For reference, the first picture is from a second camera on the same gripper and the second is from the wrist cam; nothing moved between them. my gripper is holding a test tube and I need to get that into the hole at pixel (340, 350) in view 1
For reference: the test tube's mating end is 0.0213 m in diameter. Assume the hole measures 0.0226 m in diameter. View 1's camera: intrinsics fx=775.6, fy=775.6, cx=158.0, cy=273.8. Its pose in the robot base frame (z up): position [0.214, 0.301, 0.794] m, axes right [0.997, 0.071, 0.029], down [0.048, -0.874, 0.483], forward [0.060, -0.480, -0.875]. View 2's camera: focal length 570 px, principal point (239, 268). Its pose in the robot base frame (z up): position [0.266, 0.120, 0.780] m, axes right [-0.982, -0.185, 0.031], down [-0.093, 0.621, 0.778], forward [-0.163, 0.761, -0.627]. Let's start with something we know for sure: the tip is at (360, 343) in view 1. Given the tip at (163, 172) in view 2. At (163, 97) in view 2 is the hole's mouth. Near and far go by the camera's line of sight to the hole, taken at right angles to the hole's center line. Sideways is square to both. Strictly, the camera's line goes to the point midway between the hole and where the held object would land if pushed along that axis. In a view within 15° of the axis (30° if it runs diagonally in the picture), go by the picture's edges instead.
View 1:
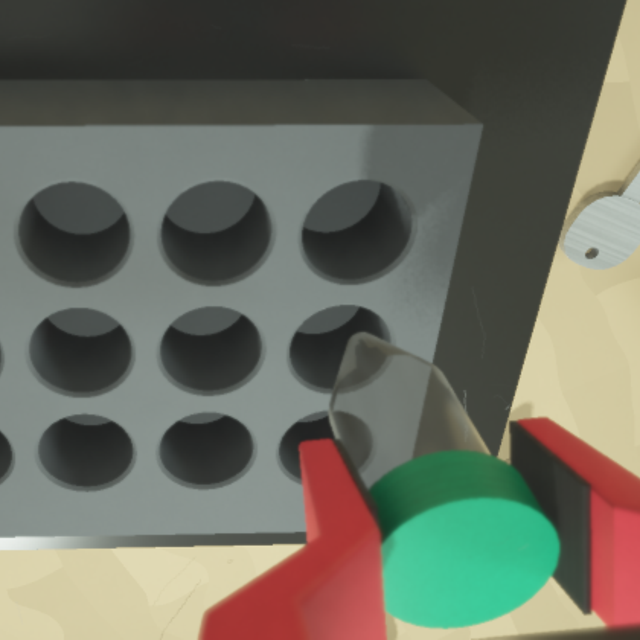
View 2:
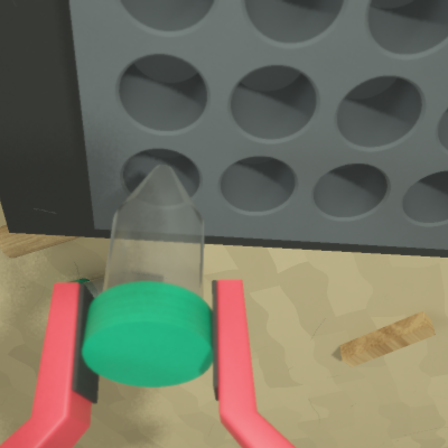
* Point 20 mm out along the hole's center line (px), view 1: (364, 407)
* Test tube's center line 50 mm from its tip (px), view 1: (453, 543)
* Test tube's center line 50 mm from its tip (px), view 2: (150, 339)
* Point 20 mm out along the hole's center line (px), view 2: (158, 147)
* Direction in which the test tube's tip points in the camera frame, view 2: [-0.03, -0.78, 0.63]
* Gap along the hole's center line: 15.0 mm
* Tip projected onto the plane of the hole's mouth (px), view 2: (166, 135)
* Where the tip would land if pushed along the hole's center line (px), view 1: (342, 304)
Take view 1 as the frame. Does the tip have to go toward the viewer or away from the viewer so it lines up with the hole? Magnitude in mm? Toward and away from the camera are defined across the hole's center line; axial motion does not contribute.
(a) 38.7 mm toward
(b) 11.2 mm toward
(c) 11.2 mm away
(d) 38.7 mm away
c
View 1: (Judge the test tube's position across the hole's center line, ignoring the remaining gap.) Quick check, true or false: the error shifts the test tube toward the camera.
True
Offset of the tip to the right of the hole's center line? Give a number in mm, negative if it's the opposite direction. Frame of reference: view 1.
+4.3
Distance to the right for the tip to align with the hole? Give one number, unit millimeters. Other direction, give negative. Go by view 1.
-4.3
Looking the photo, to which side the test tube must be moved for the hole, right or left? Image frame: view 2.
Left
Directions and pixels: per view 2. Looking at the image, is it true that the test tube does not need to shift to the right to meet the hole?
Yes
